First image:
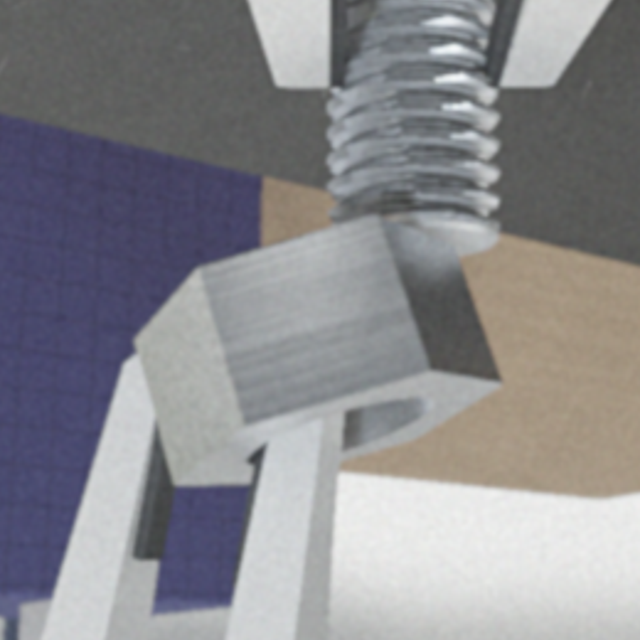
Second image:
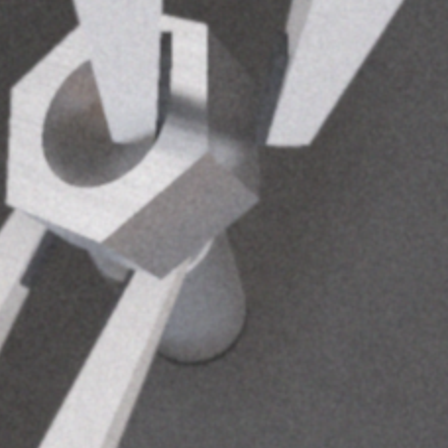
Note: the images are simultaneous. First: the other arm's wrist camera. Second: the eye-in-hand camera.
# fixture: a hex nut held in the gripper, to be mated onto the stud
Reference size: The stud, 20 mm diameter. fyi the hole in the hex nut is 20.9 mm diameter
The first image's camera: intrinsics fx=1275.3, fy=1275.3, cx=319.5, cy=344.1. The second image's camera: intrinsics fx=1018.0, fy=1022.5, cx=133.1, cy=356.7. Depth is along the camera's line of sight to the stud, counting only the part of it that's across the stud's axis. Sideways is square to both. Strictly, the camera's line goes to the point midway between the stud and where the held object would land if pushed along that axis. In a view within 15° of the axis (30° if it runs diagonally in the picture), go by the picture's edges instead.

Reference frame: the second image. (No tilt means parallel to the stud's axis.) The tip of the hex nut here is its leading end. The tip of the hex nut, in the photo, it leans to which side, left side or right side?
right

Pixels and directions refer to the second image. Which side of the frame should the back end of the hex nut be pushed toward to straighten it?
Right

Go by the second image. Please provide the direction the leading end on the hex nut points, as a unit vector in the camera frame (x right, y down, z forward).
[0.51, 0.25, 0.83]

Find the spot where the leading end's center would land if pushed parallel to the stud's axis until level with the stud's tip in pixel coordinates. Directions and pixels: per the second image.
(168, 183)

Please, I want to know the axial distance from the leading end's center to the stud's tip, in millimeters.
5.9

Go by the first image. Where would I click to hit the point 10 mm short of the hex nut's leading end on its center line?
(321, 373)

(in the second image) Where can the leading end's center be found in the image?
(162, 167)

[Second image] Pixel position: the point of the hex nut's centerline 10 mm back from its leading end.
(128, 139)

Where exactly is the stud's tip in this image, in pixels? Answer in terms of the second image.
(107, 133)

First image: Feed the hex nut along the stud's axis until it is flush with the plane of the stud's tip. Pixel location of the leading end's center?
(294, 237)

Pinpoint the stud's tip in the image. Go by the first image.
(413, 244)

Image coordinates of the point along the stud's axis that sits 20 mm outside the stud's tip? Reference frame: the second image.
(76, 68)

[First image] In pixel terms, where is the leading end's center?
(294, 290)

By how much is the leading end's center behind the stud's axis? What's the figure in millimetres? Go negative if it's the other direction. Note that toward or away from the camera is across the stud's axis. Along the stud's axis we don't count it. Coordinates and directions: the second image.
-12.7

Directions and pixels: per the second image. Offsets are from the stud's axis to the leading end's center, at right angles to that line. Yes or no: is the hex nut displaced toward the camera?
Yes

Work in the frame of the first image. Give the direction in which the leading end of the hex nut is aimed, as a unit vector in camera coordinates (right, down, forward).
[-0.29, -0.92, 0.27]

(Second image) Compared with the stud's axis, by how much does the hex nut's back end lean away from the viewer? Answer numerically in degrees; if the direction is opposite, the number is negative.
8
